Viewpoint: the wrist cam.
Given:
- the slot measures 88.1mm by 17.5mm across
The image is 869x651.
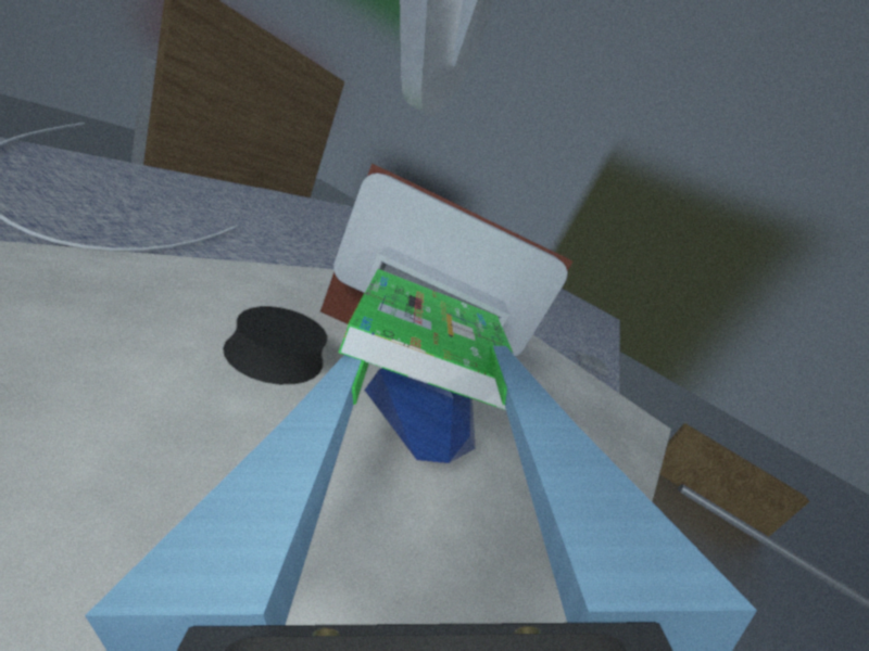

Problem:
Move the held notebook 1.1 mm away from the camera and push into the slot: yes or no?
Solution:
No. Tilt the held notebook's rear end 7° left, pivoting on its leading end. Then make that move, and slide it straight in.
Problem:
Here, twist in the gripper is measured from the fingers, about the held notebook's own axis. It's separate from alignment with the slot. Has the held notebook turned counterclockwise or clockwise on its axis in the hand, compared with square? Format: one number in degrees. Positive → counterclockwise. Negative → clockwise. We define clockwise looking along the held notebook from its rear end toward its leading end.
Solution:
-22
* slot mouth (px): [436, 301]
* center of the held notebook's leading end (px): [434, 302]
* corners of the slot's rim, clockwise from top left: [381, 262], [500, 317], [488, 338], [372, 285]
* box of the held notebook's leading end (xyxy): [370, 268, 497, 333]
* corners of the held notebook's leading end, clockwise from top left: [377, 268], [497, 315], [487, 333], [370, 288]
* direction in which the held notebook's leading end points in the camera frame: [-0.02, -0.40, 0.92]
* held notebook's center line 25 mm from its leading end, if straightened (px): [430, 314]
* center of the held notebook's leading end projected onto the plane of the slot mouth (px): [435, 299]
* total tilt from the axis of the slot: 7°
